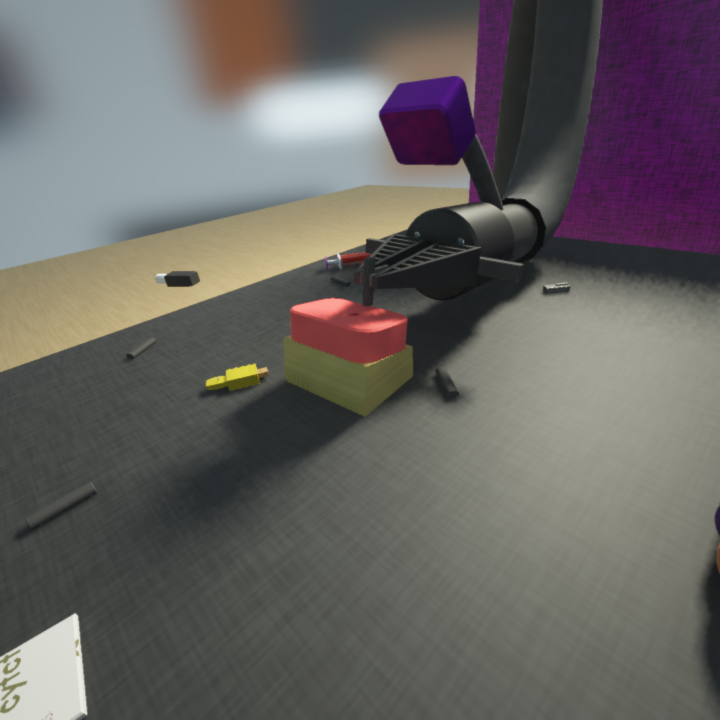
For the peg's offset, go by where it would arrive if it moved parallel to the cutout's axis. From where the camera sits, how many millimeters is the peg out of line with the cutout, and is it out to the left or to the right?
7.6 mm, to the right
